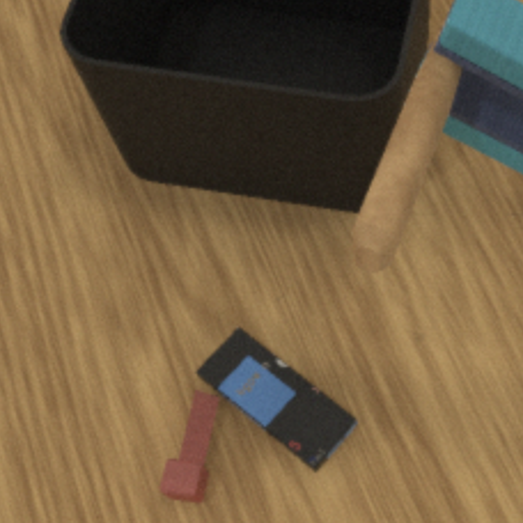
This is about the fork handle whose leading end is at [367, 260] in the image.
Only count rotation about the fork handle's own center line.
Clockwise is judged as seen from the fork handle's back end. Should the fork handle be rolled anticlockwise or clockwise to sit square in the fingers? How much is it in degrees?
18° anticlockwise
